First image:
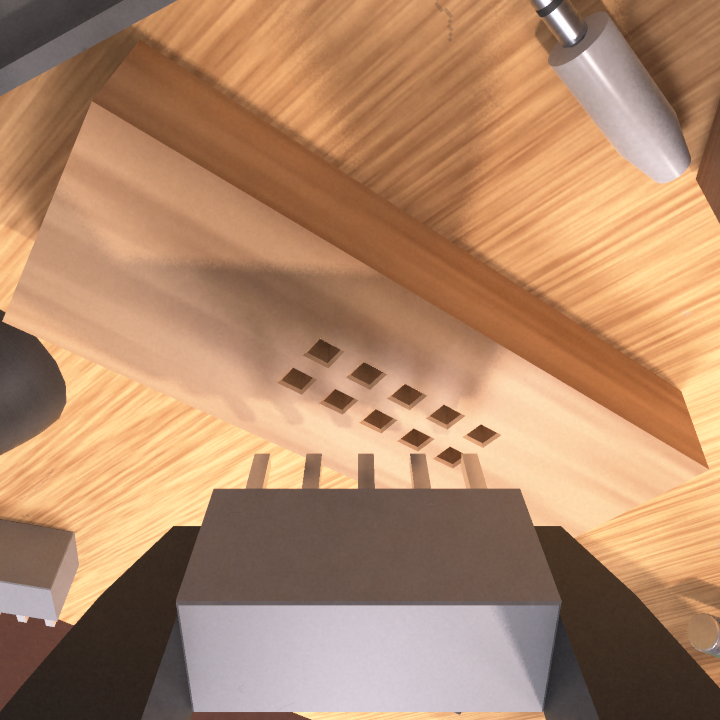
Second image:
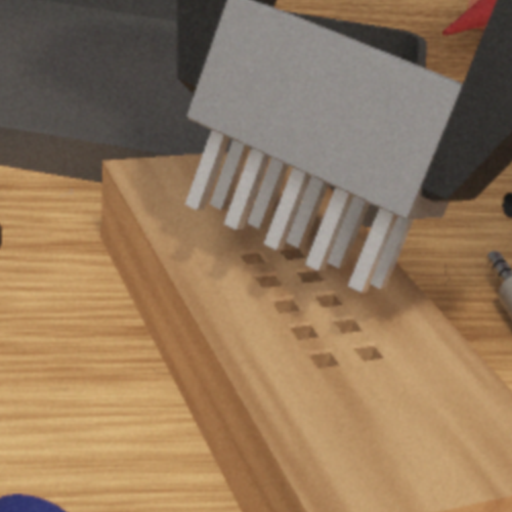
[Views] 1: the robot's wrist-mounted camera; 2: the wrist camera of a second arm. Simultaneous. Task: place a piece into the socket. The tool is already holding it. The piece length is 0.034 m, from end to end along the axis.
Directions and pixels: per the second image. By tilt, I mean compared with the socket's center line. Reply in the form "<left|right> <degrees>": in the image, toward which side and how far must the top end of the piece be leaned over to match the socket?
left 13
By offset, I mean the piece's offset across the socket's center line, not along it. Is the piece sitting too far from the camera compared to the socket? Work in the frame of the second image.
No
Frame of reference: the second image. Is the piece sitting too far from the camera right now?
No
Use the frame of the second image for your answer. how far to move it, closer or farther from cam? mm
farther, 2.1 mm
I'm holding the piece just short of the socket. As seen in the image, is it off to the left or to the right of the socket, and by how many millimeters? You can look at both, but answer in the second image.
To the left, 5.2 mm
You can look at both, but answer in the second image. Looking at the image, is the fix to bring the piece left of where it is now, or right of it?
The fix is to bring it right.
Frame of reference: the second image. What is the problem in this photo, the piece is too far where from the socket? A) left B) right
A
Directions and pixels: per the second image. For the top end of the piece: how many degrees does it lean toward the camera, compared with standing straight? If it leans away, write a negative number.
-17°
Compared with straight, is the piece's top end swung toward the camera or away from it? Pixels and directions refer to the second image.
The top end is swung away from the camera.
